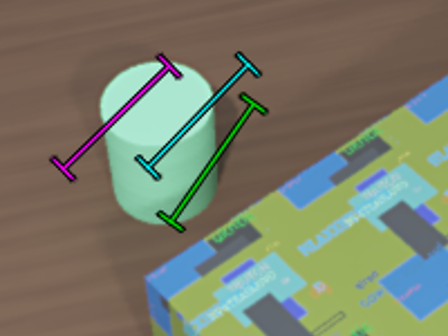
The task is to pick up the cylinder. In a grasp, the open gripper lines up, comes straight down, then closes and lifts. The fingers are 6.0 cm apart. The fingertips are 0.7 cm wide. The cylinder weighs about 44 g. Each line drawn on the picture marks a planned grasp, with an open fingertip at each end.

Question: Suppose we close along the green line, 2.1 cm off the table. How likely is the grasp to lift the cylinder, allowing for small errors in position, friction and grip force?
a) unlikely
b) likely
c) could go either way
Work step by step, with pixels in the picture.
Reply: Open fingertips: (170, 221) and (253, 103)
Way in: clear.
The fingers overlap it by 2.2 cm from their tips.
They only catch its edge, so the first finger pushes it aside.
Answer: a
